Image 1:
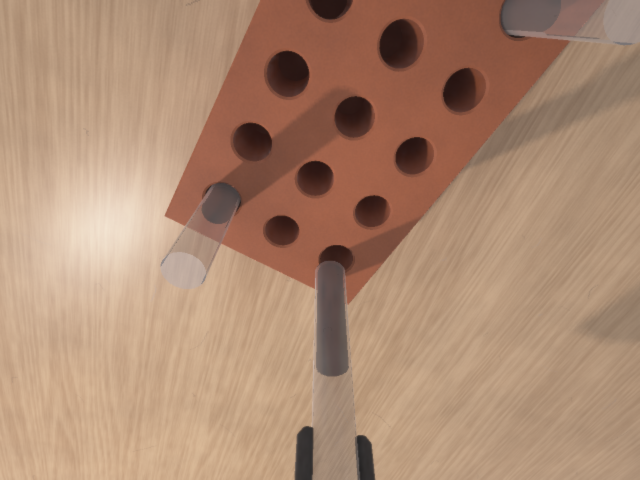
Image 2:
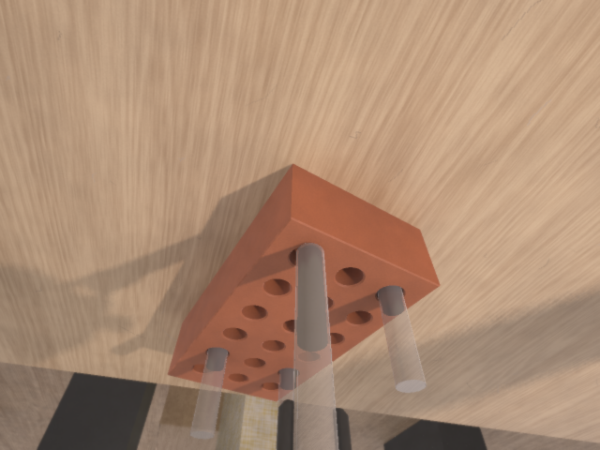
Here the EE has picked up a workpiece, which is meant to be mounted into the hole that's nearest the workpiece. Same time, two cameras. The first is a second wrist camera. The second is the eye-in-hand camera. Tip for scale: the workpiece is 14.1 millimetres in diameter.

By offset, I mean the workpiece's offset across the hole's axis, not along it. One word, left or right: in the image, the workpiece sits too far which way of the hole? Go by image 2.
right

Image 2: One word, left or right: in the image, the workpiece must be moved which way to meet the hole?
left

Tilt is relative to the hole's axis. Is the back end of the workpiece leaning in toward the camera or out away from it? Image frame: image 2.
toward

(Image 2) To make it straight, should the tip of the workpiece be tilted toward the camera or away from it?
The tip should be tilted 6° toward the camera.

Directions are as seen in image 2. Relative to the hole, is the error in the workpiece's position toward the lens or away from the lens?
Toward the lens

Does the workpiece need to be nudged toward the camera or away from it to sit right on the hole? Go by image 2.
Away from it

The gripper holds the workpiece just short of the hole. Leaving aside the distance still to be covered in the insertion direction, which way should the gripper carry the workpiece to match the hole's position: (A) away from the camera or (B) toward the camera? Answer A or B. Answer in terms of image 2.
A
